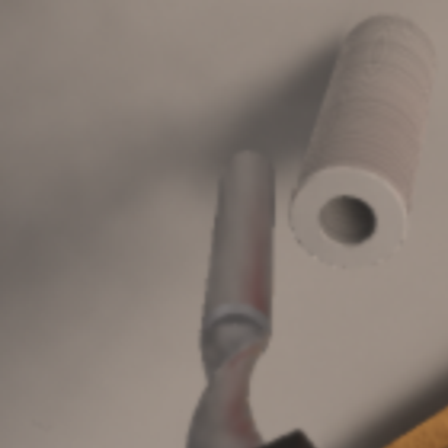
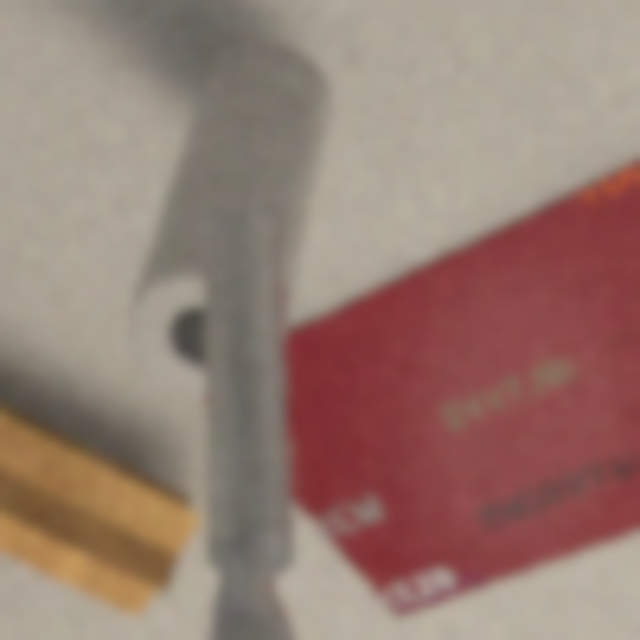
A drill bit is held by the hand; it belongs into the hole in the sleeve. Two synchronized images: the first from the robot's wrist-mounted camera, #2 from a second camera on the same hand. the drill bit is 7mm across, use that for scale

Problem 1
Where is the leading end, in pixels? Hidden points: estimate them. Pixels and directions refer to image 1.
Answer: (248, 175)
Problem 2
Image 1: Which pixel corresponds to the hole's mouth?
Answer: (346, 221)
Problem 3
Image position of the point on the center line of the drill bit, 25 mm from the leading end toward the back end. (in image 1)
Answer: (240, 274)
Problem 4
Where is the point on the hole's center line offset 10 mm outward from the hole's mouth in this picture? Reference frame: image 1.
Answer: (334, 268)
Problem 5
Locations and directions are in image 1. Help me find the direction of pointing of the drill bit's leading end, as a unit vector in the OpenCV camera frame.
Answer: [0.03, -0.65, 0.76]
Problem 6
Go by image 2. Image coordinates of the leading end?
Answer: (242, 232)
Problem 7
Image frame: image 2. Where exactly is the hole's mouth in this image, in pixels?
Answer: (204, 339)
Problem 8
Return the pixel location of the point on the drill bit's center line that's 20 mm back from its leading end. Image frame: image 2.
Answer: (247, 400)
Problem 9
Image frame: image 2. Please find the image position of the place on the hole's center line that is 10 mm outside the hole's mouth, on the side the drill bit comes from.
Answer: (186, 405)
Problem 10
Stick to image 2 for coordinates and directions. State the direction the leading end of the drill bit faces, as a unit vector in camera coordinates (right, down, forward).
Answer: [-0.02, -0.86, 0.52]
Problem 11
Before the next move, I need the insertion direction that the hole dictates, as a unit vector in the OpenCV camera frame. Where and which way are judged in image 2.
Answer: [0.15, -0.75, 0.64]
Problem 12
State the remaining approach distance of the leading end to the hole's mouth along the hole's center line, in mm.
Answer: 0.8 mm
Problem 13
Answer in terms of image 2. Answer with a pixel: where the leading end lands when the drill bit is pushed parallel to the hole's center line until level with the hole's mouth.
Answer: (244, 227)
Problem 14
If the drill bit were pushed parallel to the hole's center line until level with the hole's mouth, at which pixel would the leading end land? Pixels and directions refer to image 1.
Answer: (249, 171)
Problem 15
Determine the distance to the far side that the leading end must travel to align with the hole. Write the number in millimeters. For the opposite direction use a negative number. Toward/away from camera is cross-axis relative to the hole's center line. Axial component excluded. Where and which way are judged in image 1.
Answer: 2.6
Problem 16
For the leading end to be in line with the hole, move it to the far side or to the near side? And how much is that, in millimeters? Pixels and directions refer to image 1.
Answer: 2.6 mm to the far side
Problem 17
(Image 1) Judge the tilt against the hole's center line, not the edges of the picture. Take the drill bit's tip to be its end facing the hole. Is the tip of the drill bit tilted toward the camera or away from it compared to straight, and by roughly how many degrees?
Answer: Away from the camera, 11°
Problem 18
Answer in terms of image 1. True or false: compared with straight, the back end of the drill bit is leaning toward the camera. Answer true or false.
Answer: true
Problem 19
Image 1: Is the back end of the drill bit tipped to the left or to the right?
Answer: right
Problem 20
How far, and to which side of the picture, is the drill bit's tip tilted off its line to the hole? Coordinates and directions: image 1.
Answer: 8° to the left
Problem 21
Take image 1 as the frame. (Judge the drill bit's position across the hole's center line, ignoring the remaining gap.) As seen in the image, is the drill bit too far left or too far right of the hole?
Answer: Too far left
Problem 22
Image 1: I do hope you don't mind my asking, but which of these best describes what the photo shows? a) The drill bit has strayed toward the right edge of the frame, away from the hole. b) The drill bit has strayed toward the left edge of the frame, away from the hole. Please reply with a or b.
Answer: b
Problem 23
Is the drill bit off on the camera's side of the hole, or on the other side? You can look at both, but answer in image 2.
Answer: the camera's side
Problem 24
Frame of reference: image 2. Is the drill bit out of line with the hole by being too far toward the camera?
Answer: Yes
